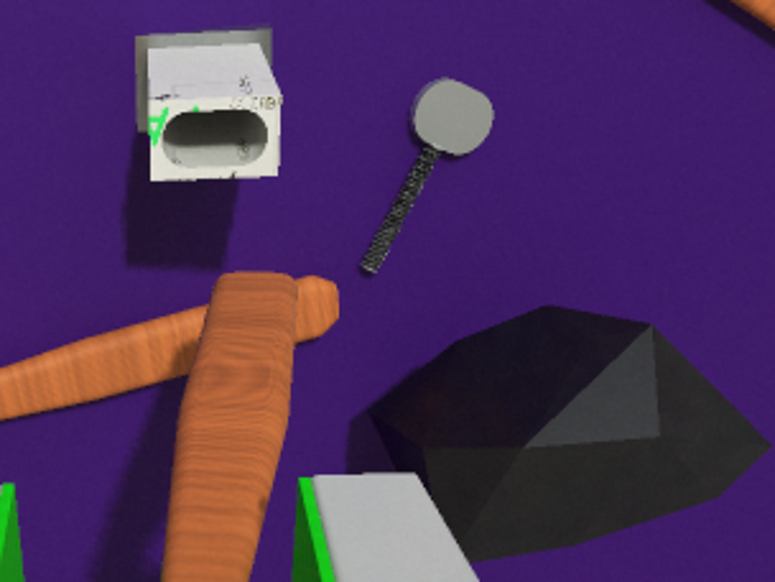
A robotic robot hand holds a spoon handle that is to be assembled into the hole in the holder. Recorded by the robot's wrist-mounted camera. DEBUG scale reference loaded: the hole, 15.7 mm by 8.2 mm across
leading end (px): (256, 282)
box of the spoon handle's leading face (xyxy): [232, 271, 281, 292]
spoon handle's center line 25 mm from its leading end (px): (246, 339)
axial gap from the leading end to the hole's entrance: 2.0 mm
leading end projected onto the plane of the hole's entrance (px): (255, 277)
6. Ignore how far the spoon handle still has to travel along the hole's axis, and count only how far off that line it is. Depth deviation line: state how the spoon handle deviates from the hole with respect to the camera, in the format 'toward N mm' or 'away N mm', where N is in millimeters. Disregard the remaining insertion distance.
away 22.6 mm
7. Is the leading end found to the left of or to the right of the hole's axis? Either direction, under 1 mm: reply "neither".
right
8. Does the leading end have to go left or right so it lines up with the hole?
left
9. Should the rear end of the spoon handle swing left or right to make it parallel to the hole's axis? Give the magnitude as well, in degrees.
7 deg right
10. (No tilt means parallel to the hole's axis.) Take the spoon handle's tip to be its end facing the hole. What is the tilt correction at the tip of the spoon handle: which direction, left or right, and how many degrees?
Left, 7°
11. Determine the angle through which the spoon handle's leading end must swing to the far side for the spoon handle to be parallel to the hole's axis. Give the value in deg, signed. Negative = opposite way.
-5
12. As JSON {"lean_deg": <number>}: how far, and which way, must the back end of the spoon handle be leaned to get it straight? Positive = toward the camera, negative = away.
{"lean_deg": -5}
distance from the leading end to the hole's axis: 22.6 mm
